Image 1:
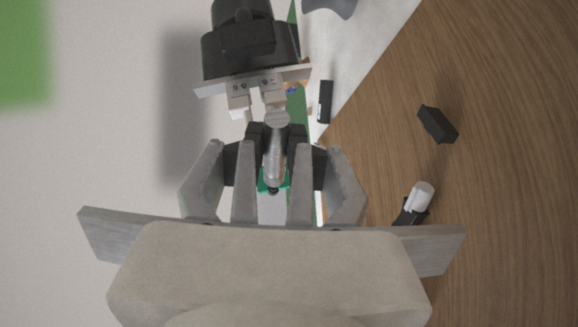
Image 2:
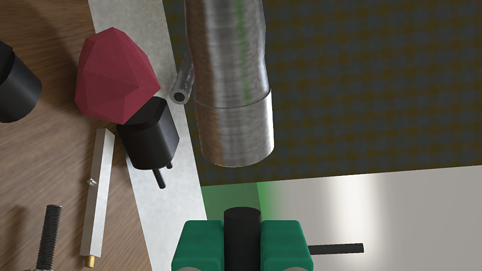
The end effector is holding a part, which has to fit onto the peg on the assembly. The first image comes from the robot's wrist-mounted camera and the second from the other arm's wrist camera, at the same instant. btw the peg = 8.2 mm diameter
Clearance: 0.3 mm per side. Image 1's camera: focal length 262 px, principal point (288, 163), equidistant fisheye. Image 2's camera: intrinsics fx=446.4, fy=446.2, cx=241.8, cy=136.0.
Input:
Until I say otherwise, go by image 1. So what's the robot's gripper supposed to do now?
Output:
Tilt the part's rear end 21 deg toward the bottom of the picture, pivoting on its leading end. Move the part 4 mm toward the bottom of the picture. Then guide it straight on.
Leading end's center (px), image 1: (273, 178)
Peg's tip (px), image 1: (273, 185)
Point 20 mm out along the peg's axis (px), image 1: (273, 182)
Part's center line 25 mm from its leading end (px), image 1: (274, 160)
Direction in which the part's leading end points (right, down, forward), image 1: [-0.07, 0.50, 0.86]
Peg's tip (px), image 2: (242, 212)
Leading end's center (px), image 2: (237, 147)
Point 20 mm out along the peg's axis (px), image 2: (242, 122)
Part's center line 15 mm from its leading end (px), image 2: (230, 80)
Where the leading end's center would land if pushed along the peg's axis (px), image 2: (237, 218)
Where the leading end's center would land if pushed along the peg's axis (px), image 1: (273, 180)
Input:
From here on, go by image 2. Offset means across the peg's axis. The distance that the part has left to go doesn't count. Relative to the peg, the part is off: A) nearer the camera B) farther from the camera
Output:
A
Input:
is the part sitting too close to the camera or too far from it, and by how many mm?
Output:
too close to the camera, 4 mm
